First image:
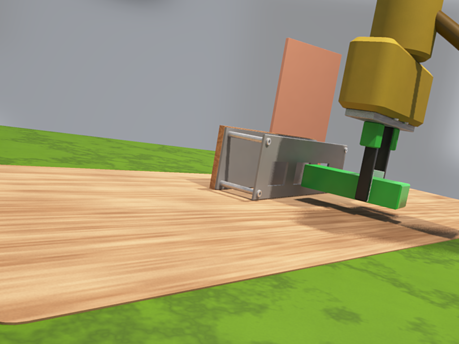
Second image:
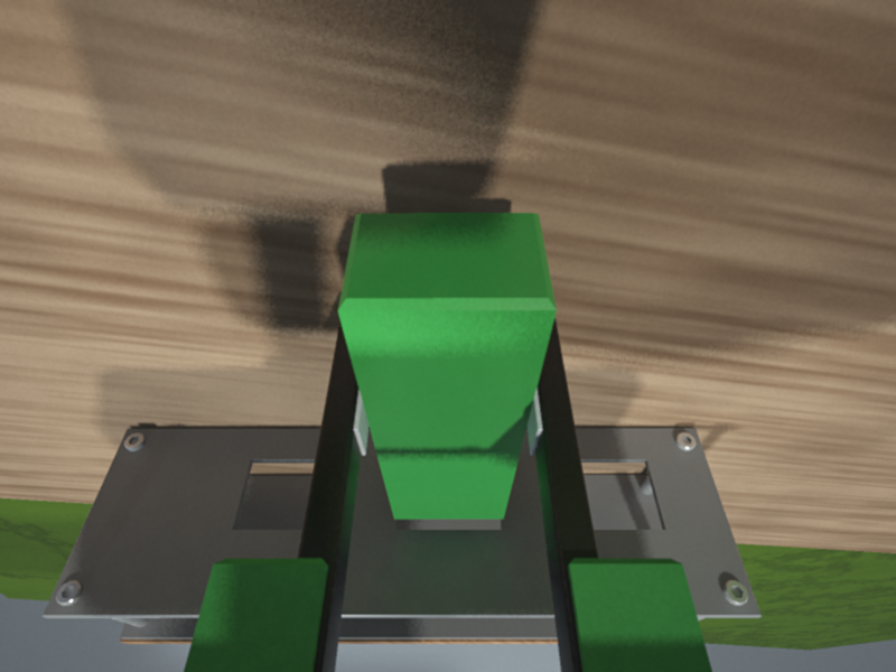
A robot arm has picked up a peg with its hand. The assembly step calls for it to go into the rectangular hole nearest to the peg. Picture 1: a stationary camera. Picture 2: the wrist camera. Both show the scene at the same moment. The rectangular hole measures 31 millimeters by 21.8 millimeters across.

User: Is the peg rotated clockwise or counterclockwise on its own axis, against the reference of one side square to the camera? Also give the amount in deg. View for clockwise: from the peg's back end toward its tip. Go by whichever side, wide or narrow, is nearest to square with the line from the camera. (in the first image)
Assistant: Counterclockwise, 6°

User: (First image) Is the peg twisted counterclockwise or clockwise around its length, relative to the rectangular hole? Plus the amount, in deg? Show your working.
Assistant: Across its tip, its midline runs from (307, 184) to (310, 165)
Matched to the rectangular hole, that would run from (307, 184) to (310, 165)
So it's rolled about 0°
Answer: 0°

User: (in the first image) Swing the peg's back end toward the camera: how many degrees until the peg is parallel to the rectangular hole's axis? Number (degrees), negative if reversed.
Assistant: 0
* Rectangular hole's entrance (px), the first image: (302, 173)
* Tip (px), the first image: (308, 175)
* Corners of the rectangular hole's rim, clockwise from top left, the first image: (297, 162), (310, 162), (306, 183), (292, 184)
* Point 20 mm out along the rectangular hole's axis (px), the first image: (320, 177)
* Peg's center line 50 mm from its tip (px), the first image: (358, 186)
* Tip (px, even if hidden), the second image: (448, 483)
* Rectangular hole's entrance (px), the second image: (448, 493)
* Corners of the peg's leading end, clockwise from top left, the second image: (403, 454), (494, 454), (498, 516), (399, 516)
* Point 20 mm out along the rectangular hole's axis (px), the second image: (448, 466)
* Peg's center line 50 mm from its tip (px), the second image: (448, 394)
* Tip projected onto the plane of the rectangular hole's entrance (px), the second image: (448, 493)
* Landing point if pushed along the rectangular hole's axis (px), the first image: (302, 173)
